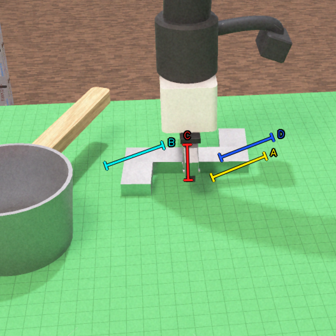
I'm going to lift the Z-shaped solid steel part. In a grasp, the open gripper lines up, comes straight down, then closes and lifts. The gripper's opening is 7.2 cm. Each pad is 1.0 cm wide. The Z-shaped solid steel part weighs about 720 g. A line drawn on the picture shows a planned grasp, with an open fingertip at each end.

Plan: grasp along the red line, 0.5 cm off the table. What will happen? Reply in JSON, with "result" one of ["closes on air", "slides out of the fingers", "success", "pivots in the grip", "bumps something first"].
{"result": "success"}
